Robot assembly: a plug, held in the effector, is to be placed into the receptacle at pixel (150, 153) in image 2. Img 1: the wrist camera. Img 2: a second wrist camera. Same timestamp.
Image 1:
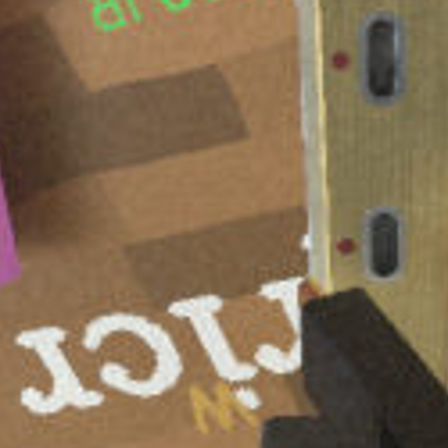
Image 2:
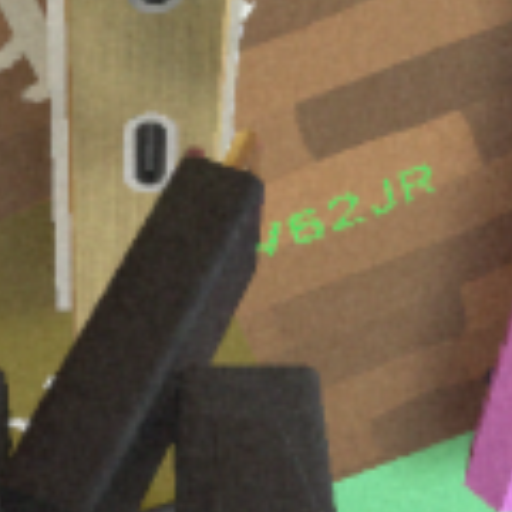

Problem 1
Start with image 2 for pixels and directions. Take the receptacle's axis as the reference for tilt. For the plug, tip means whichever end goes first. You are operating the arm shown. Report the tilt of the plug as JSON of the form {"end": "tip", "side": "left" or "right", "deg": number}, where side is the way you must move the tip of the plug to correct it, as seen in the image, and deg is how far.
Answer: {"end": "tip", "side": "left", "deg": 24}

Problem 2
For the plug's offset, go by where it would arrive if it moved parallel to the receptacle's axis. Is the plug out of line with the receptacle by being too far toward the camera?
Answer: Yes

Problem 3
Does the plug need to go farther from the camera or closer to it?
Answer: Farther from the camera, by 4 mm.

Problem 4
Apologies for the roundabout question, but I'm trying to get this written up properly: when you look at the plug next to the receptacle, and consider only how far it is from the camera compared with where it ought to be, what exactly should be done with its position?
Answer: Move it farther from the camera

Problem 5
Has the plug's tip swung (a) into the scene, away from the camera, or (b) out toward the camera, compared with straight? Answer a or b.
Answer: a

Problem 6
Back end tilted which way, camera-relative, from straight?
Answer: Toward the camera.

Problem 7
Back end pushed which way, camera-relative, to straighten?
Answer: Away from the camera.

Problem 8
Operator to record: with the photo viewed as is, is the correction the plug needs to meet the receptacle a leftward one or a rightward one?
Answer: Leftward

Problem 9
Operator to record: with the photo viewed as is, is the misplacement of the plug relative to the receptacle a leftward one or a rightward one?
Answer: Rightward
